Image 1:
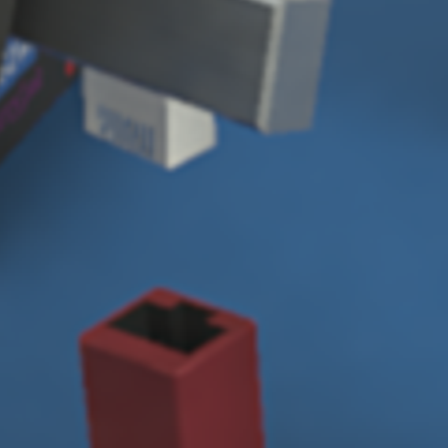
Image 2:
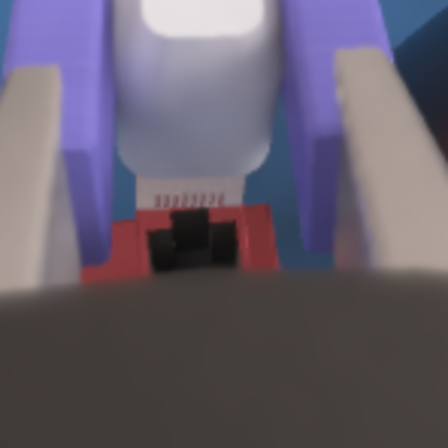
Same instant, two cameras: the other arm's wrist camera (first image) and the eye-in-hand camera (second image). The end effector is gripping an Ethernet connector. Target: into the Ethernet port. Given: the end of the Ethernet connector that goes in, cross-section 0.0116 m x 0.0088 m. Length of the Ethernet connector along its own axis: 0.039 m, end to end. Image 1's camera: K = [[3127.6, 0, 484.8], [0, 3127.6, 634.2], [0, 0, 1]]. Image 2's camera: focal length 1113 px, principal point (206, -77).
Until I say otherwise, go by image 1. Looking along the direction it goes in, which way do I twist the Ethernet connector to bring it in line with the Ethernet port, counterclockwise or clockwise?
Twist it 3° counterclockwise.
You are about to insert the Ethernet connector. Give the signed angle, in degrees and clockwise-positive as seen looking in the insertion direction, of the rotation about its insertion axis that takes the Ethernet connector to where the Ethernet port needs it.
-3°
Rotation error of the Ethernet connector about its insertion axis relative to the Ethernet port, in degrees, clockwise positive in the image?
+3
